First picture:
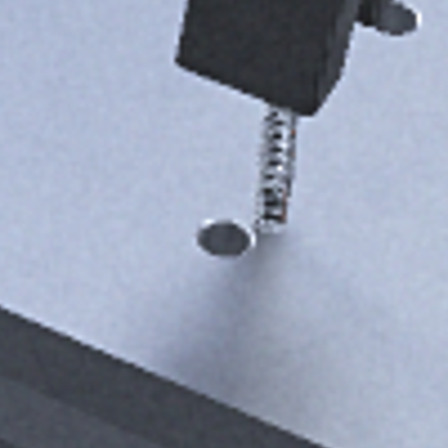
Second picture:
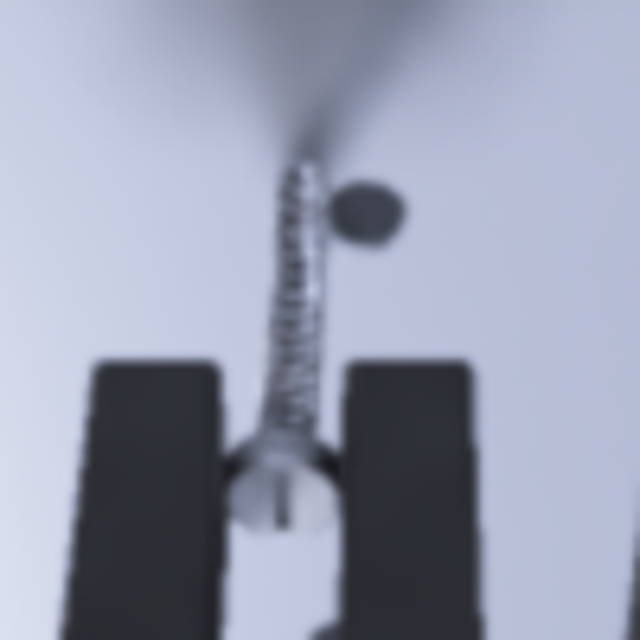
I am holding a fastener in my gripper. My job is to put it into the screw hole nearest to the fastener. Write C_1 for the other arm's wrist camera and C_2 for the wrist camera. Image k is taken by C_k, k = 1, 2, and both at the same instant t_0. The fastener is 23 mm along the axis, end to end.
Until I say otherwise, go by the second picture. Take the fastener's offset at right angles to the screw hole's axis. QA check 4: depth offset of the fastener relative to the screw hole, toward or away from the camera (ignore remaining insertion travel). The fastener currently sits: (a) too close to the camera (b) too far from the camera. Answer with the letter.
a

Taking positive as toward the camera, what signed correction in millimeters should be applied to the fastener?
-2.3 mm

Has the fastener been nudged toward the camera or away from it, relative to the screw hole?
Toward it

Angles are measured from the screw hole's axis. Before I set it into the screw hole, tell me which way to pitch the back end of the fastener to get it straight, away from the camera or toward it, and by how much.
Toward the camera by 4°

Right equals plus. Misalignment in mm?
-3.3 mm
